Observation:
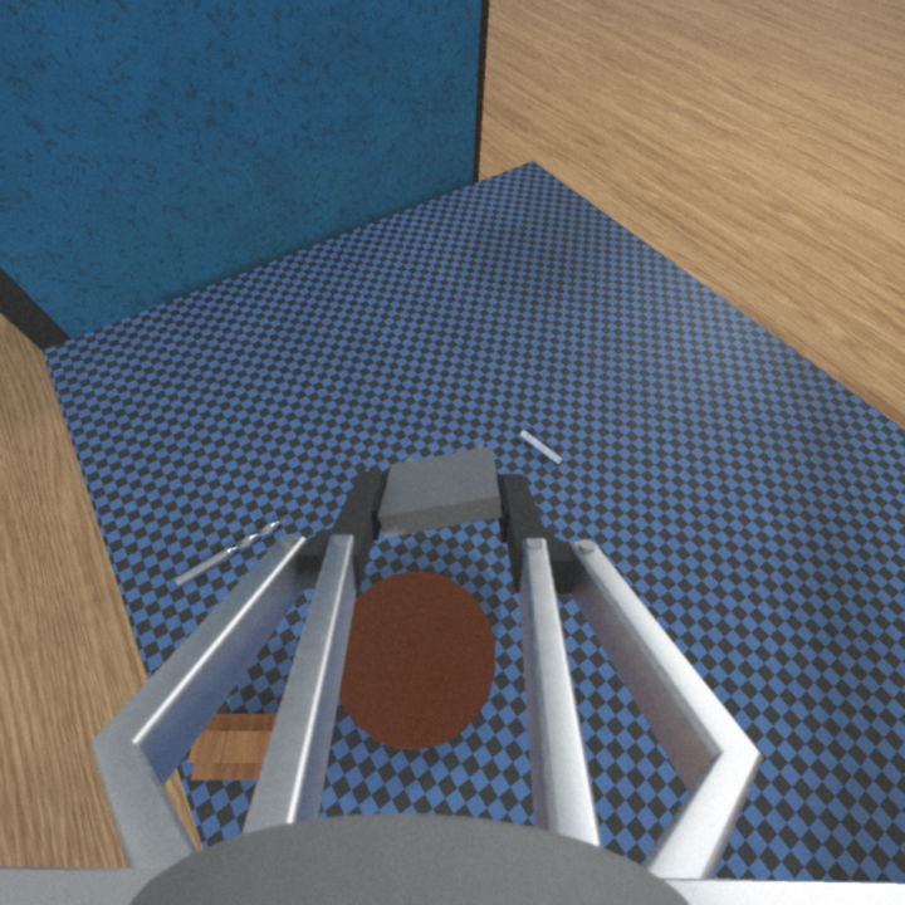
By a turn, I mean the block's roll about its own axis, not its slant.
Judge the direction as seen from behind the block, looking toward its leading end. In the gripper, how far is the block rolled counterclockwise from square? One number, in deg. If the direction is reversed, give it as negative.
13
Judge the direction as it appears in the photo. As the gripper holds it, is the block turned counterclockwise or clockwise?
counterclockwise
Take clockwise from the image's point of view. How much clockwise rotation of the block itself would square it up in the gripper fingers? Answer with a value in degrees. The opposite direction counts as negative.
13
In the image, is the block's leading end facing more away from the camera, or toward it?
away
